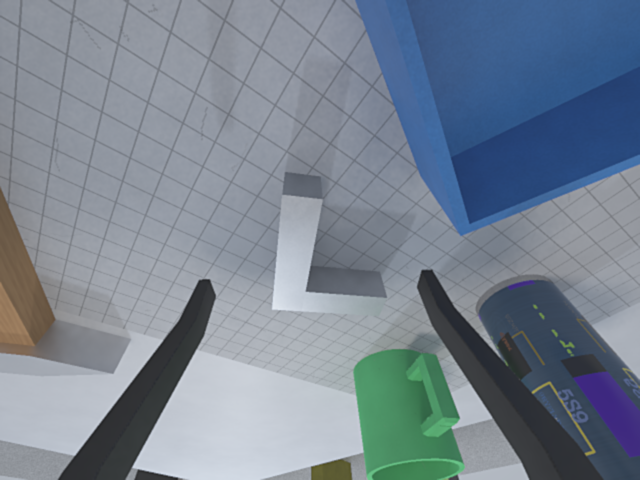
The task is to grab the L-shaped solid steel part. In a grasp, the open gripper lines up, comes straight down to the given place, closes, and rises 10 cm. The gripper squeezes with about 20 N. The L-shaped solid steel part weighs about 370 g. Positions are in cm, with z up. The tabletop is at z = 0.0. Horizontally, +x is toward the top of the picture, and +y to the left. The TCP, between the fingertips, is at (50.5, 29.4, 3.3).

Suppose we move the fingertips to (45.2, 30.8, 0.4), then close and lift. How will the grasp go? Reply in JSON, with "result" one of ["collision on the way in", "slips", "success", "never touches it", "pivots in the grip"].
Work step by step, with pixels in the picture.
Open fingertips: (221, 309) and (368, 303)
Their height above the table: 0.4 cm
Way in: clear.
Between the pads: nothing. They close 0.3 cm to the side of it.
Answer: {"result": "never touches it"}

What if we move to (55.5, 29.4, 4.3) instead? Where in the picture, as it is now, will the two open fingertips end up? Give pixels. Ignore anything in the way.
(172, 212) and (457, 201)

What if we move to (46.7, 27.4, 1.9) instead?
(267, 310) and (431, 303)

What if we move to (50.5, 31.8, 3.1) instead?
(164, 286) and (369, 277)

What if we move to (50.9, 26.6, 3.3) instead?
(271, 281) and (478, 271)

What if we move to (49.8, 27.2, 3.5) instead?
(261, 299) and (461, 290)

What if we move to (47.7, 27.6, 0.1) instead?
(265, 278) and (423, 271)
